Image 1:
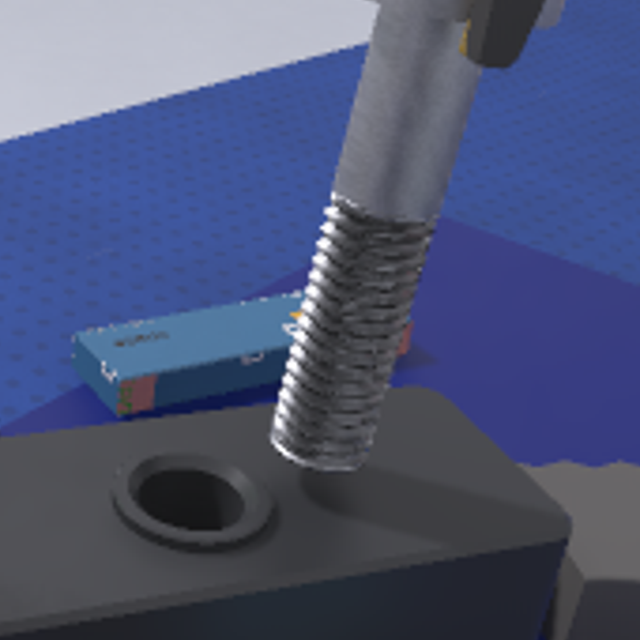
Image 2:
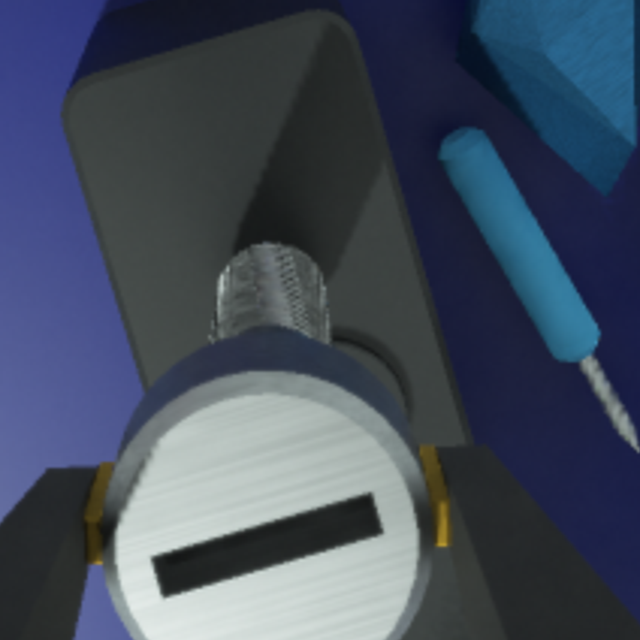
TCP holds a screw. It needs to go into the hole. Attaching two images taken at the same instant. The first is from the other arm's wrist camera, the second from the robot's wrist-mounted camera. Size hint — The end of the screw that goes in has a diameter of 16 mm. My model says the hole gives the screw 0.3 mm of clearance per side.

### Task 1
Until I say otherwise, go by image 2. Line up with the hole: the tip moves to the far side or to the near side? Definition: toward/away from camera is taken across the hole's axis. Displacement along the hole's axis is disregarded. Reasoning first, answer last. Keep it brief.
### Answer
Image 2: tip at [271, 295], hole at [326, 423]
Image 1: tip at [316, 447], hole at [192, 490]
Let g be the gap along the axis, d the offset away from image 2's camera, and s the offset to the right in image 2
s ≈ -5.2 mm
In image 2 it looks -18.4 mm out along the axis: 0.41 g + 0.91 d + 0.02 s = -18.4
In image 1 it looks 9.7 mm out along the axis: 0.81 g - 0.2 d - 0.55 s = 9.7
Solving: g = 3.1 mm, d = -21.5 mm
Answer: far side

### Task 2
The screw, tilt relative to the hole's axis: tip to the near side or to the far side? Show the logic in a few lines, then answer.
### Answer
Tip at [271, 295]
50 mm back along its center line: [269, 412]
If it were straight, that would be at [288, 448]
The difference has a component of 37.6 px to the near side
At about 8.62 px/mm, that's 37.6 / 8.62 = 4.4 mm
Its tail end leans asin(4.4 / 50) = 5° that way, so its tip points to the far side
Answer: far side

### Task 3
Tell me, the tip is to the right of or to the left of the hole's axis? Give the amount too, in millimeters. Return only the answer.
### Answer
left, 5.2 mm

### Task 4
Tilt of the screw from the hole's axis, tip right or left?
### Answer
right
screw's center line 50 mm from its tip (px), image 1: [399, 151]
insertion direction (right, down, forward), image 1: [-0.06, 0.87, 0.48]
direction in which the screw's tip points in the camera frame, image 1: [-0.14, 0.89, 0.44]
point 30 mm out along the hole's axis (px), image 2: [342, 522]
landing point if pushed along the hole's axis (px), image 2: [270, 287]
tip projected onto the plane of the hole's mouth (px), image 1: [313, 464]

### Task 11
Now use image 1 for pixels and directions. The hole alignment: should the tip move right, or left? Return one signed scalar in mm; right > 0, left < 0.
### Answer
-17.8
